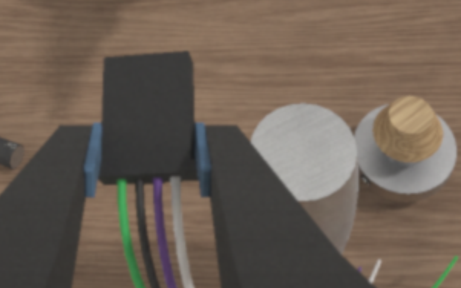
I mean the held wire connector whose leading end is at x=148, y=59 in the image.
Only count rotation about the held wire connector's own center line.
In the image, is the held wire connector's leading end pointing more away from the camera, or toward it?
Away
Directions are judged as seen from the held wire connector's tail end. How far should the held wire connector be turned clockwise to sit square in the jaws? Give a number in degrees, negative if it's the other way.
11
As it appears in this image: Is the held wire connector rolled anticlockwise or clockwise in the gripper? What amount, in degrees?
Anticlockwise, 11°
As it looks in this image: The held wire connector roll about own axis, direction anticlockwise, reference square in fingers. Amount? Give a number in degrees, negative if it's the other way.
11
